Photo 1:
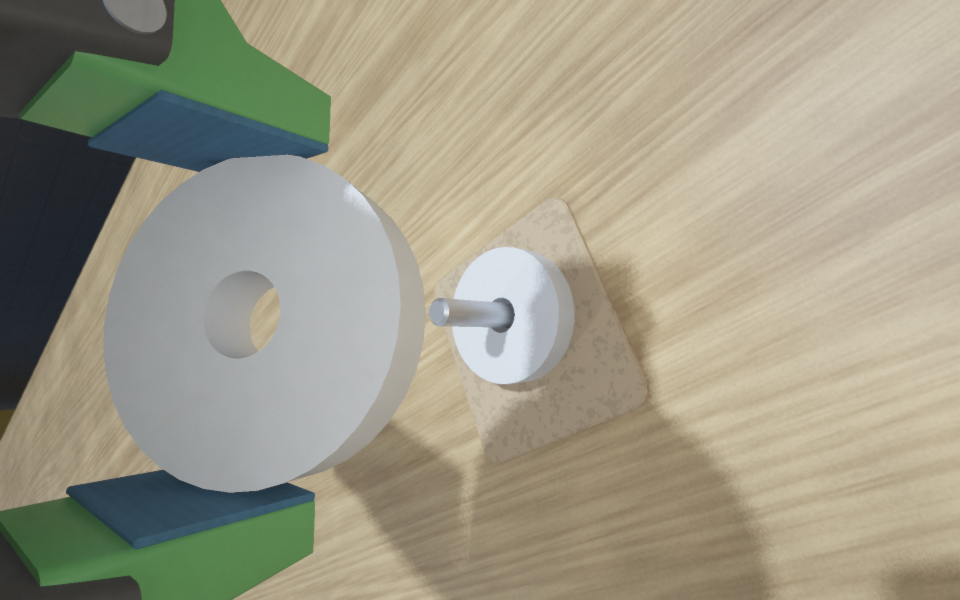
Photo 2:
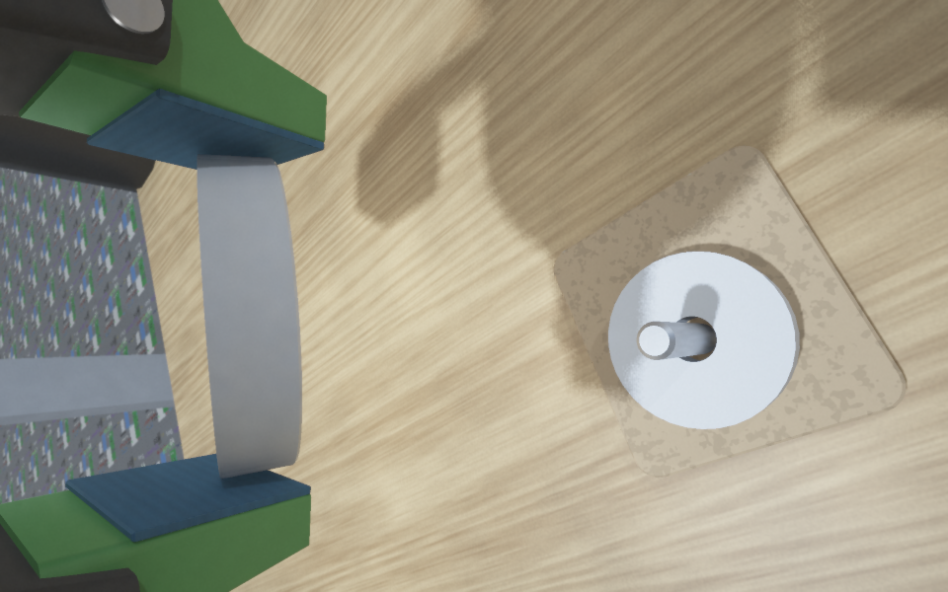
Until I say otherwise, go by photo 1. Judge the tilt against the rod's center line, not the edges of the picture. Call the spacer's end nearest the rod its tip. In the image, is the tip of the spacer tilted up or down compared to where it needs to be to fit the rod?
down
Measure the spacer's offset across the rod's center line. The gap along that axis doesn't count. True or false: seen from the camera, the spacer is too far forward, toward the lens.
True
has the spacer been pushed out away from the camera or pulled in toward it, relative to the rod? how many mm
pulled in toward the camera, 30 mm
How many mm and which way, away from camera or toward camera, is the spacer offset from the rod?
30 mm toward the camera.
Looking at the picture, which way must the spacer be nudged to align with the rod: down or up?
Up
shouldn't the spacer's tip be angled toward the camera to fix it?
yes
